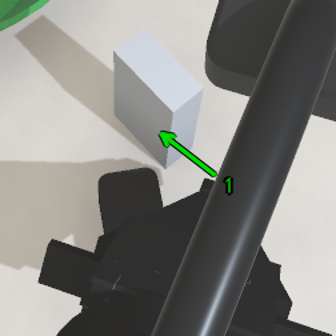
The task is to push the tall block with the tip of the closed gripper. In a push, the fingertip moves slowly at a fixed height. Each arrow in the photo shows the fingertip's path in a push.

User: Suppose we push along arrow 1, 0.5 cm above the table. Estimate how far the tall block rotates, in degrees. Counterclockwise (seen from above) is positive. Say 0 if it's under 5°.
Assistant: 0
